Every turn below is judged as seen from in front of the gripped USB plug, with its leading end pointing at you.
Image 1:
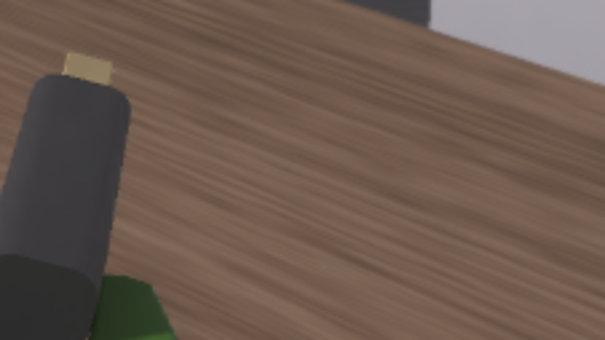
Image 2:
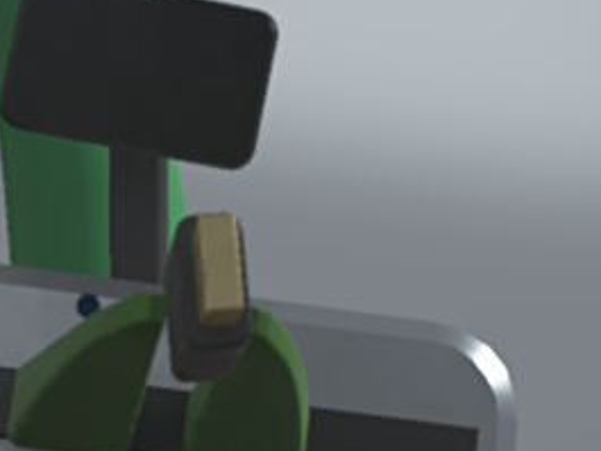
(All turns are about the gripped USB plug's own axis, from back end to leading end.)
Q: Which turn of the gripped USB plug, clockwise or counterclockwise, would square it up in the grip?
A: Clockwise
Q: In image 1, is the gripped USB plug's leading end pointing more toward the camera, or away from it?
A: Away
